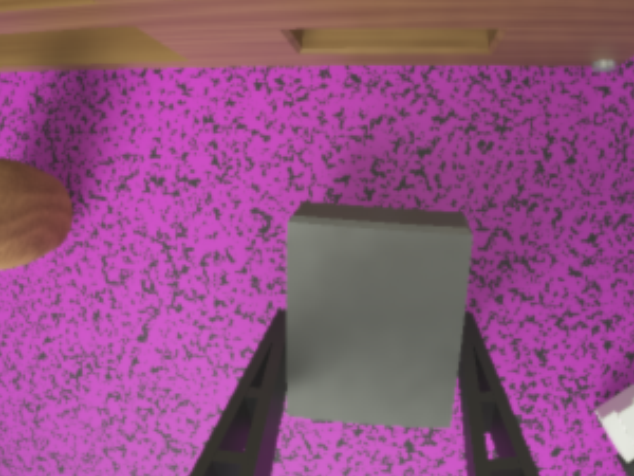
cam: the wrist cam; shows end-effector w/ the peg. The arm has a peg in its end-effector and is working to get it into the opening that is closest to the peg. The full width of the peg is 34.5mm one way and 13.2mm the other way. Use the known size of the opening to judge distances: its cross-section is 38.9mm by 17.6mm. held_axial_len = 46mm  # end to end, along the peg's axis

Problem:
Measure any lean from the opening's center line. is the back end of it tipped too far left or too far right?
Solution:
left
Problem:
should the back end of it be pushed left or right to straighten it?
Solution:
right
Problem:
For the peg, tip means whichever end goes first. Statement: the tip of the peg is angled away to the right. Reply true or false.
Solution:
true
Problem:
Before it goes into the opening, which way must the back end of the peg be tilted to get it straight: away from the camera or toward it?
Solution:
The back end must be tilted 13° toward the camera.
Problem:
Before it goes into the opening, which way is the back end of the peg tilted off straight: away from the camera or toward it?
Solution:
The back end is tilted 13° away from the camera.
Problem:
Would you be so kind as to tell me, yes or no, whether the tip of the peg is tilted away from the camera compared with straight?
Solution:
No
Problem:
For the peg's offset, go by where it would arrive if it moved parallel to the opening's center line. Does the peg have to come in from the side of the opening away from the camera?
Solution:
Yes
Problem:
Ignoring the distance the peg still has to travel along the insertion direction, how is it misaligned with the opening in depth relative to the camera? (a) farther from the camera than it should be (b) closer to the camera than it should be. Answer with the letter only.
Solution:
a
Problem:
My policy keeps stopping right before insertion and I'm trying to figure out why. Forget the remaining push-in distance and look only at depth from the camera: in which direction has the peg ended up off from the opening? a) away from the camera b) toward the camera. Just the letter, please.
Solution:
a
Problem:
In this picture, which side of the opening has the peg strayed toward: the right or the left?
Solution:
It has strayed toward the left.
